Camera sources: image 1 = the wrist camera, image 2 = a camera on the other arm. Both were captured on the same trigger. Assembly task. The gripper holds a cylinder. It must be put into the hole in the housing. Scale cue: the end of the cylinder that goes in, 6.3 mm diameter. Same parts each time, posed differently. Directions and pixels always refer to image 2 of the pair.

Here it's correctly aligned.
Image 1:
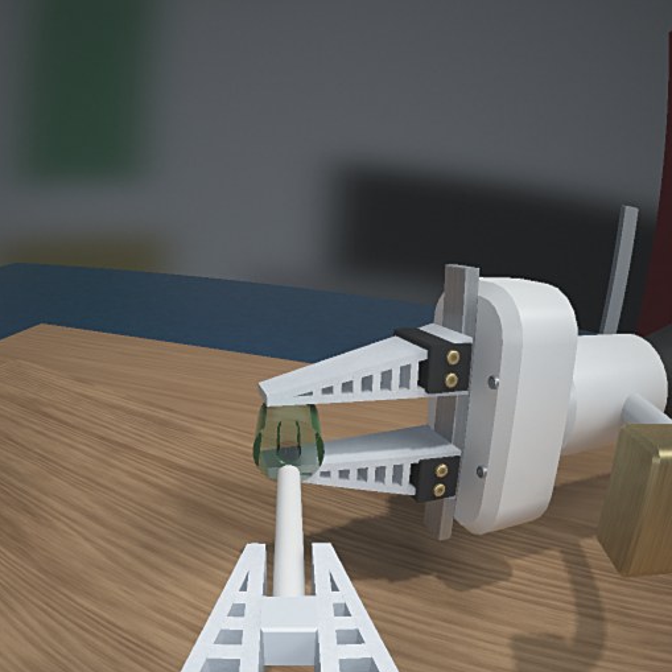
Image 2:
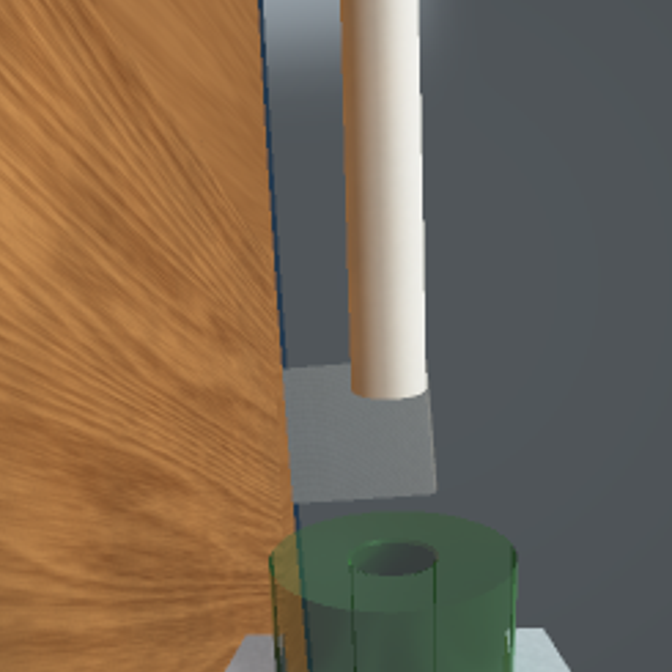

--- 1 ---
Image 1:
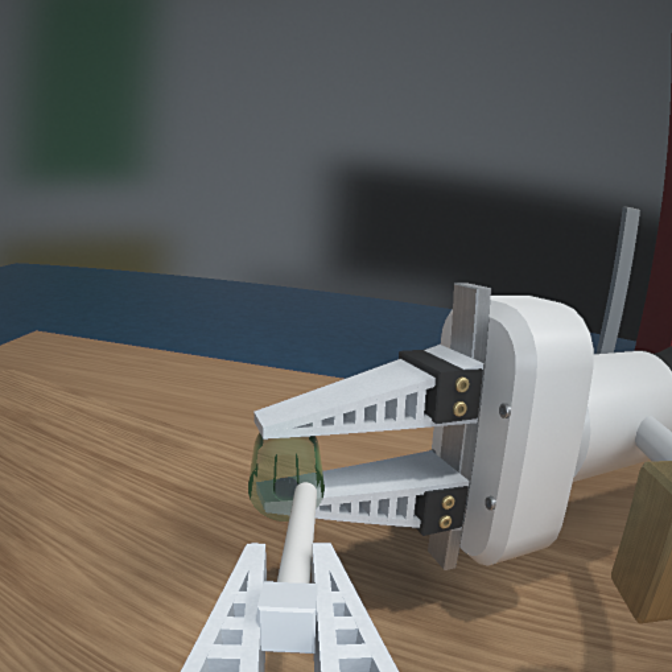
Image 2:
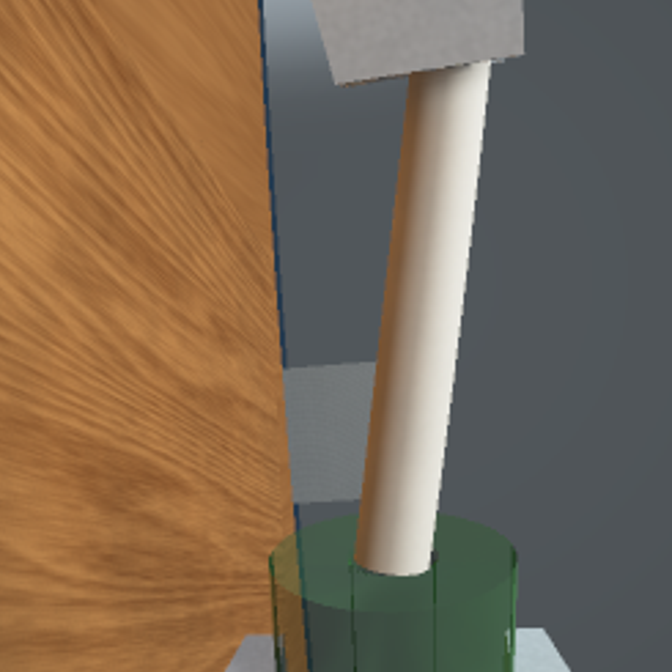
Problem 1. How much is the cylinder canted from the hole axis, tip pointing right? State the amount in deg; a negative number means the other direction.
-8

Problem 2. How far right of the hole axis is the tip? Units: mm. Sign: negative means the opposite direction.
-0.1

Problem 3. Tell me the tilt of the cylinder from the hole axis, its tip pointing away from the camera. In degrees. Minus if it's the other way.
-5

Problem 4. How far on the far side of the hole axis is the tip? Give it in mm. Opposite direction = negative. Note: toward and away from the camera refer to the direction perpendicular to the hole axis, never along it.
-5.5
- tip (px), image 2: (391, 561)
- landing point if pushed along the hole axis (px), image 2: (392, 583)

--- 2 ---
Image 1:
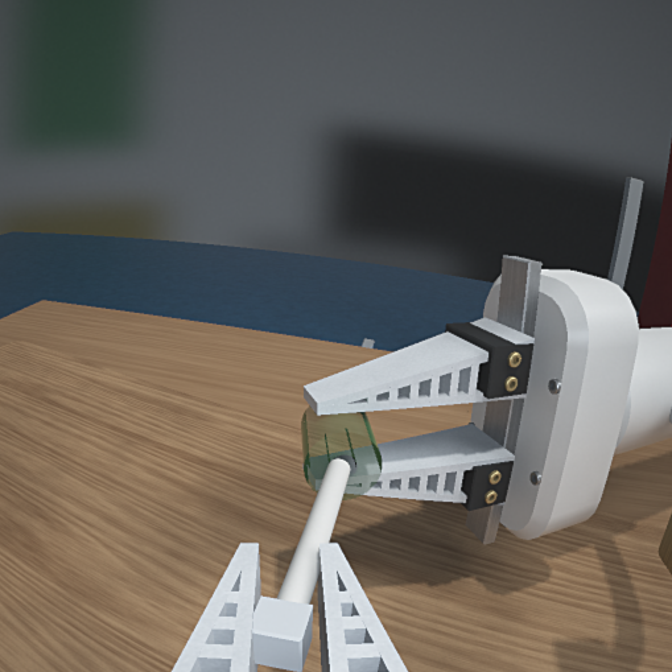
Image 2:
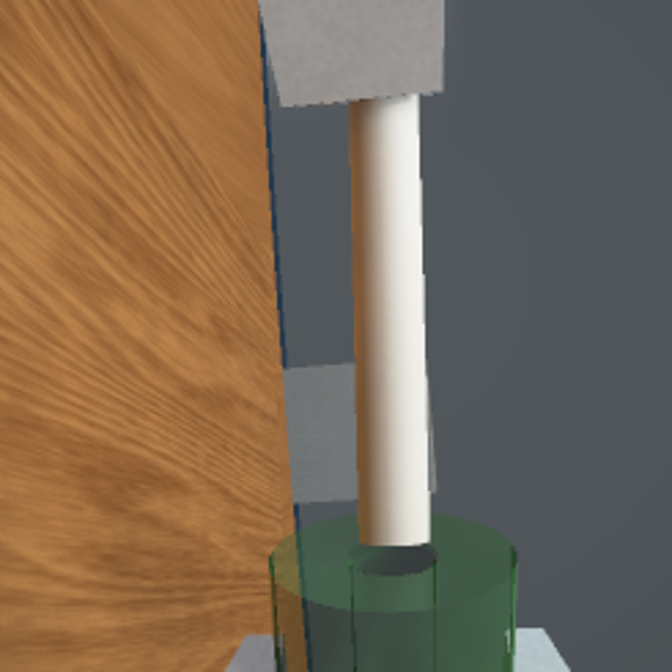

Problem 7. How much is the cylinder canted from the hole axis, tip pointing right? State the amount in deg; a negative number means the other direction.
0

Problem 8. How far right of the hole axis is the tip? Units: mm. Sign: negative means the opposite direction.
+0.2

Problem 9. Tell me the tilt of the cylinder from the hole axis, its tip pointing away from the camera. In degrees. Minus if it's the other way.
-15

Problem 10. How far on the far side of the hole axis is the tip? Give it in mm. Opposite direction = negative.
+1.3
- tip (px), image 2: (394, 540)
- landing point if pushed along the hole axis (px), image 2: (394, 550)

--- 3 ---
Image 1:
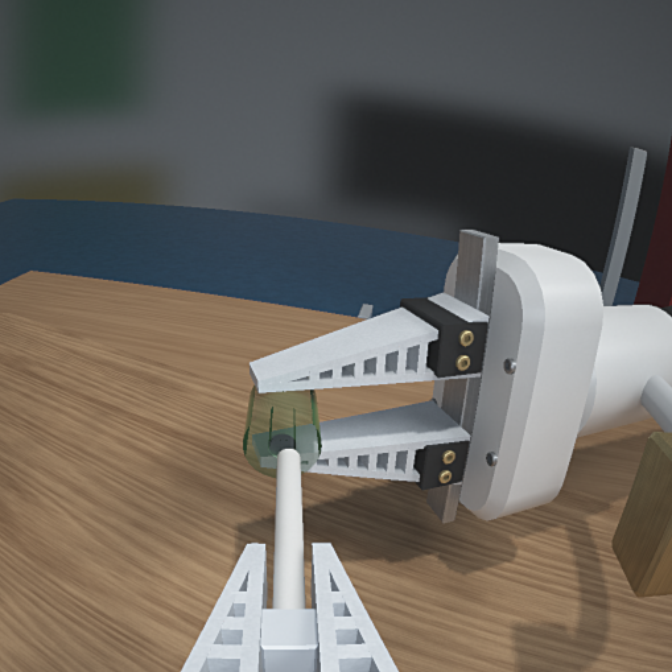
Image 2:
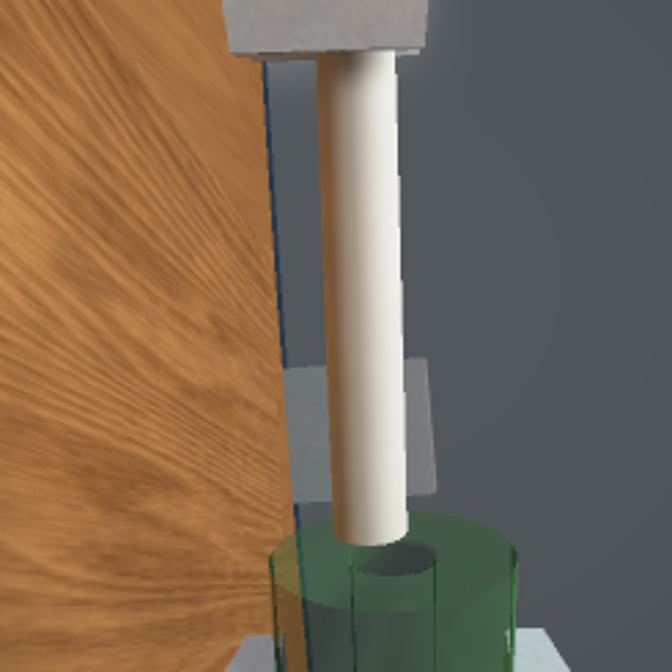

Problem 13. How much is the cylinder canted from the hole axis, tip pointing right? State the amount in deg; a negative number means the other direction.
0

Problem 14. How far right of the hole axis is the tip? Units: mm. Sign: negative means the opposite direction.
-1.9

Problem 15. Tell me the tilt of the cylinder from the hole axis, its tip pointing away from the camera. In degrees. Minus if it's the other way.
0

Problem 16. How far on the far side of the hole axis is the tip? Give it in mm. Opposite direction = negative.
-1.8
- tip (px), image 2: (370, 531)
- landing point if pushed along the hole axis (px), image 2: (371, 565)

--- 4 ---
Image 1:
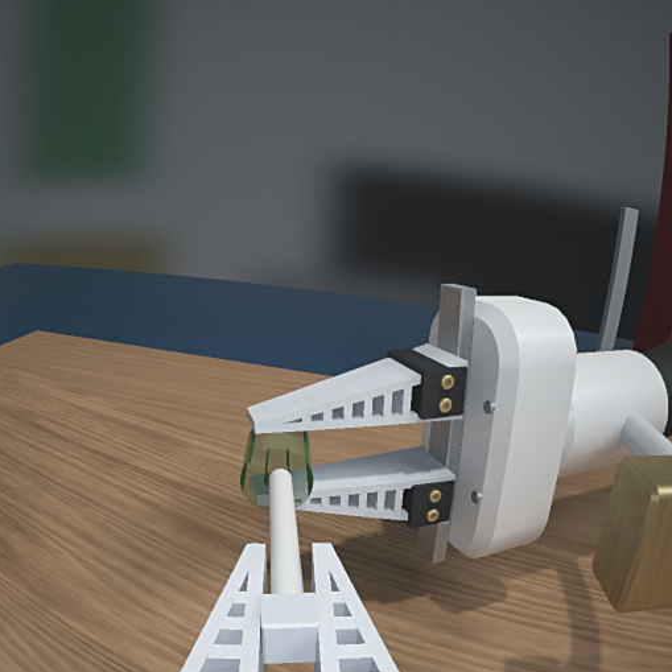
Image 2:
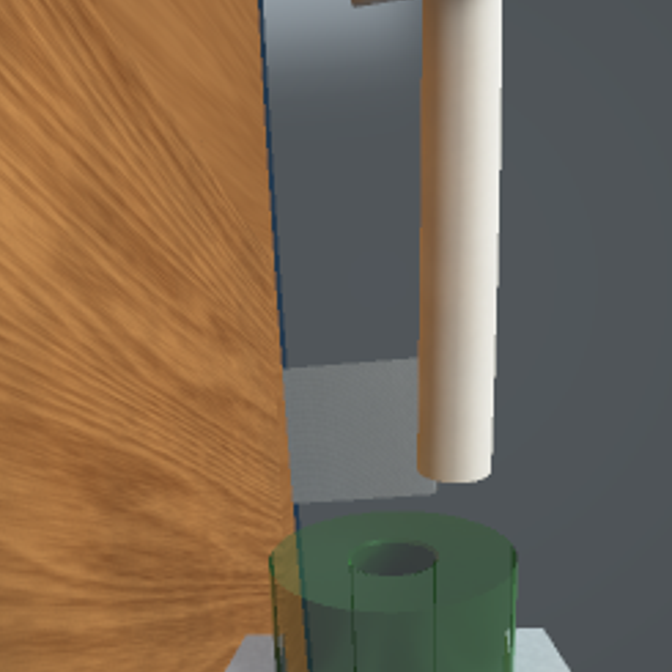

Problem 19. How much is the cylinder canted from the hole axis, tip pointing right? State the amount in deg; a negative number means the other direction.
-2

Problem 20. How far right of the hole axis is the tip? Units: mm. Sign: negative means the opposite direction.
+5.4

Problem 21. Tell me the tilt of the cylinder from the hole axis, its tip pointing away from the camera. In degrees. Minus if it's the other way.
+2

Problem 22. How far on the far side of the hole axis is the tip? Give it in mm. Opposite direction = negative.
-1.0
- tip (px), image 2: (454, 469)
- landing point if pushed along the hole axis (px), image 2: (454, 560)

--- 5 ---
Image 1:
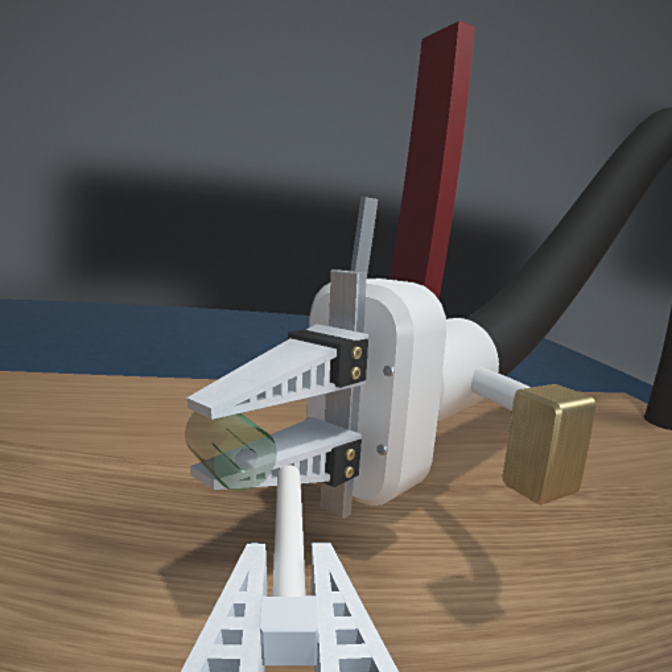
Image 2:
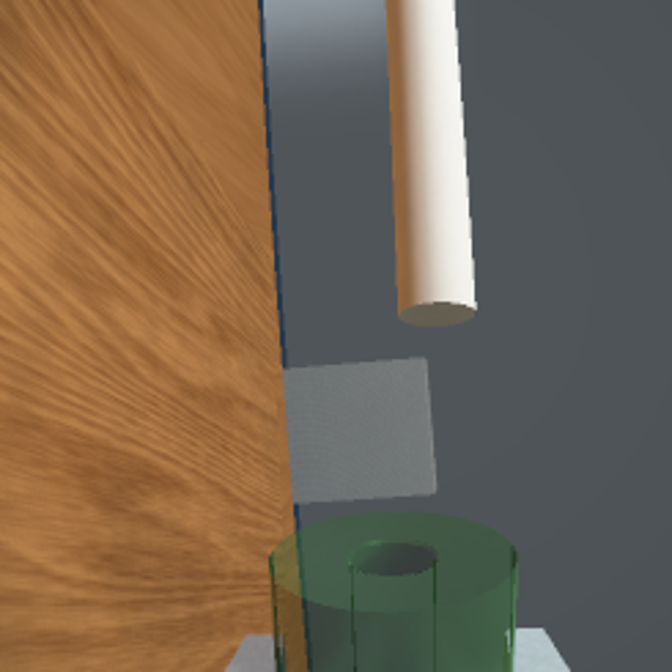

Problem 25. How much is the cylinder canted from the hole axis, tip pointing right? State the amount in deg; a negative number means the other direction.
+1

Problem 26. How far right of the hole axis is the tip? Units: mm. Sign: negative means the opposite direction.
+4.1

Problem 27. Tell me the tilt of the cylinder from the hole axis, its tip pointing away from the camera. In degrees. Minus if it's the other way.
-30

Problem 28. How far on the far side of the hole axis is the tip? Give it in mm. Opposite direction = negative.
-2.4
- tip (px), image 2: (437, 314)
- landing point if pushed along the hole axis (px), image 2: (439, 567)
